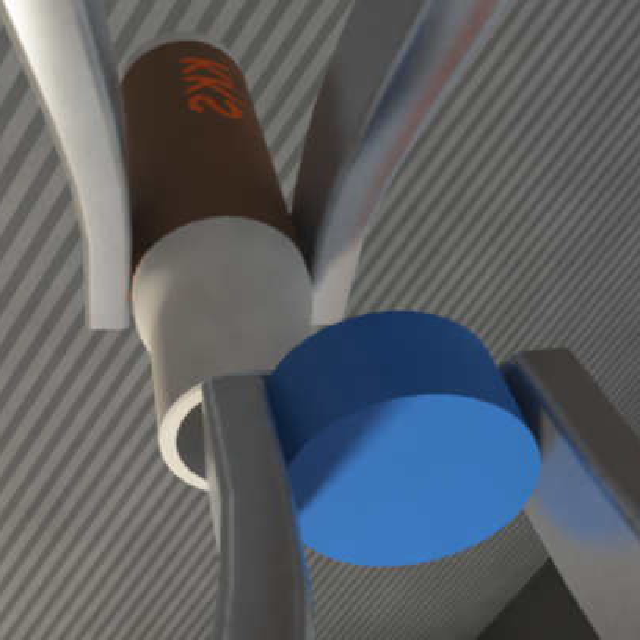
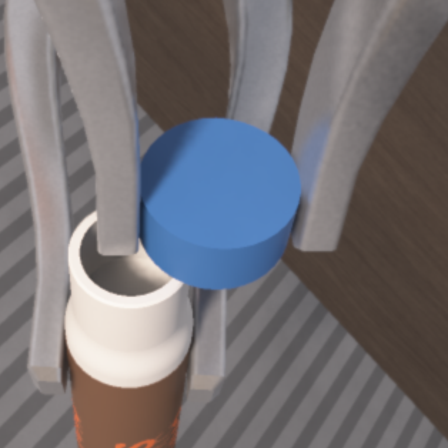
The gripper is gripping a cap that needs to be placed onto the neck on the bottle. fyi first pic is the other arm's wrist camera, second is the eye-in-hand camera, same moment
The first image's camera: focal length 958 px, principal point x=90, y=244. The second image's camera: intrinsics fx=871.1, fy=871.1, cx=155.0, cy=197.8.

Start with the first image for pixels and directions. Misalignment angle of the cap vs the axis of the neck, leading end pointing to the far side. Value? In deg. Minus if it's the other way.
0
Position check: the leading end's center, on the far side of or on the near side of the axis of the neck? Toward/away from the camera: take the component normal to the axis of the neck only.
Near side
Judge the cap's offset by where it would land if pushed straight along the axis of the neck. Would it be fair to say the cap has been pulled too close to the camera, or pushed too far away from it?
pulled
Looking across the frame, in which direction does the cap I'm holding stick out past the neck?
To the right.
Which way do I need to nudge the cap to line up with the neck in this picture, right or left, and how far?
Left, 14 mm
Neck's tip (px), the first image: x=249, y=438
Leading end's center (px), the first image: x=376, y=398
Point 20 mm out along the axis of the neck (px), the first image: x=283, y=606
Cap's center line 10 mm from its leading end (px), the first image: x=403, y=474
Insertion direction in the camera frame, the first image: [-0.01, -0.58, 0.81]
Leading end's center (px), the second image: x=212, y=224
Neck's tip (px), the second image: x=130, y=251
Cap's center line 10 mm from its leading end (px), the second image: x=218, y=186
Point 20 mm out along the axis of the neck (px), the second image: x=132, y=171
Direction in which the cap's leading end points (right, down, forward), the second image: [-0.04, 0.58, 0.81]
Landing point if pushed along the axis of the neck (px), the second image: x=212, y=224
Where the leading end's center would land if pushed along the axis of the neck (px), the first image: x=375, y=396
